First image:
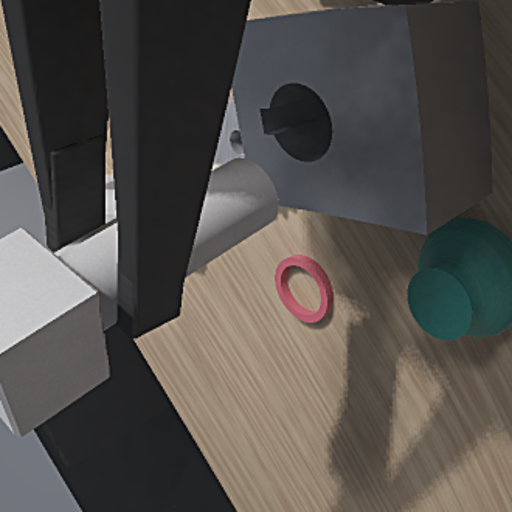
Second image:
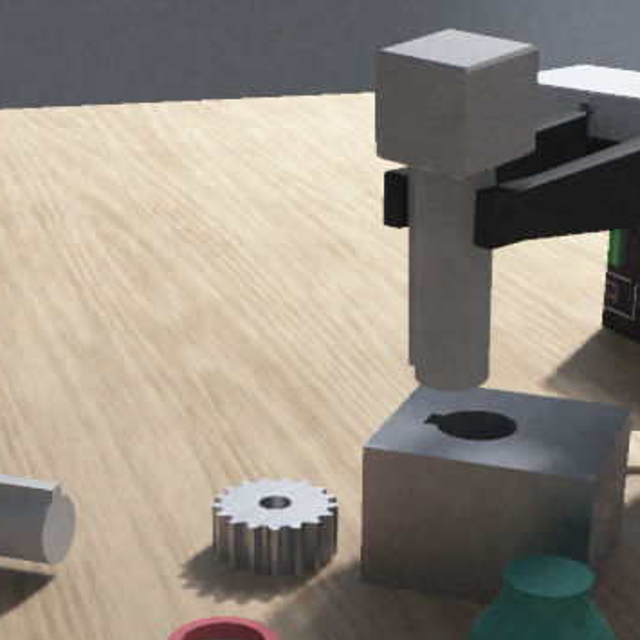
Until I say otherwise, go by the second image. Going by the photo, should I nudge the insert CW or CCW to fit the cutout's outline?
Nudge it 23° CCW.

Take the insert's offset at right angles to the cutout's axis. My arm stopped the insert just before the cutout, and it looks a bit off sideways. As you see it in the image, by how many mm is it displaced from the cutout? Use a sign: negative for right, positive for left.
+7.5 mm

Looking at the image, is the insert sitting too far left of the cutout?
Yes

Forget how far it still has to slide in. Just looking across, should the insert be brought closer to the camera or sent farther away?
farther away

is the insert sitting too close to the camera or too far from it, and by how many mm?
too close to the camera, 13.4 mm

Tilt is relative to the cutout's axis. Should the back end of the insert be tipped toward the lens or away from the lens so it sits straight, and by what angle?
Away from the lens, 6°

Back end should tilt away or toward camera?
away
